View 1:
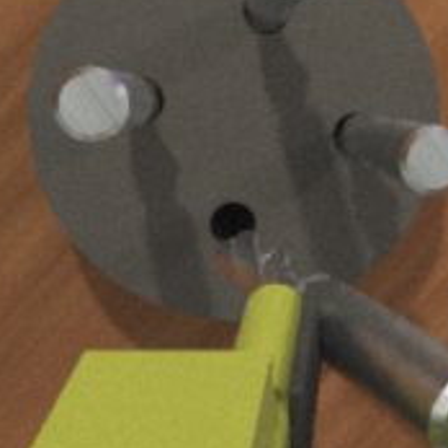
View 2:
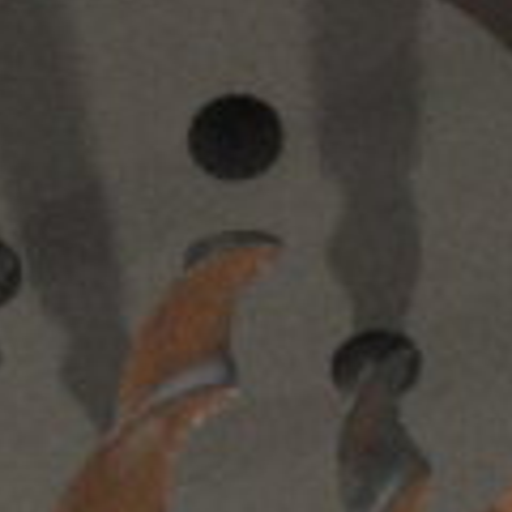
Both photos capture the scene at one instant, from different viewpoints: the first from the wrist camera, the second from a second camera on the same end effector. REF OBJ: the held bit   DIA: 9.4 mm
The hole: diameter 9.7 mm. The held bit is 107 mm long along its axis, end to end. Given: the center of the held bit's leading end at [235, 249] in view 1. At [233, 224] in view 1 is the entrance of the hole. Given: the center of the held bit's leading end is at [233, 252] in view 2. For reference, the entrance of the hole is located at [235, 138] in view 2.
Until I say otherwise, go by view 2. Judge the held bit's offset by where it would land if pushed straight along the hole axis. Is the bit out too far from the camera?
No
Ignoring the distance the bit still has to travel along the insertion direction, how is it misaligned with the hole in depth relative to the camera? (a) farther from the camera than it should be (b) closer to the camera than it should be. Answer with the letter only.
b
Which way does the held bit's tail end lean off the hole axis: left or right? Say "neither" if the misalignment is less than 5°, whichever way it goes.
left
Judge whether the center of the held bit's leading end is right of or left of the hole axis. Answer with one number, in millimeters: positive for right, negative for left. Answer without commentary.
0.1
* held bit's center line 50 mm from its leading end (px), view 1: [306, 300]
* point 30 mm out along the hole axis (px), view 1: [235, 246]
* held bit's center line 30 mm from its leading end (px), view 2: [153, 441]
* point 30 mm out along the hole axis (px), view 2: [229, 292]
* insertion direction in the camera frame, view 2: [0.16, -0.62, 0.77]
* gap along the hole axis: 25.4 mm
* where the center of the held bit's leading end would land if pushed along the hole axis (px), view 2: [237, 125]
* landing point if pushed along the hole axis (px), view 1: [233, 231]
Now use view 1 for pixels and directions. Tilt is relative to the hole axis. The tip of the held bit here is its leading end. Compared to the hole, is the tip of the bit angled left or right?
Left.
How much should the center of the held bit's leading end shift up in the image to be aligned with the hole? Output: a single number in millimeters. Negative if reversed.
1.4
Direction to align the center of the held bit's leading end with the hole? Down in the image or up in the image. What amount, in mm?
up, 1.4 mm
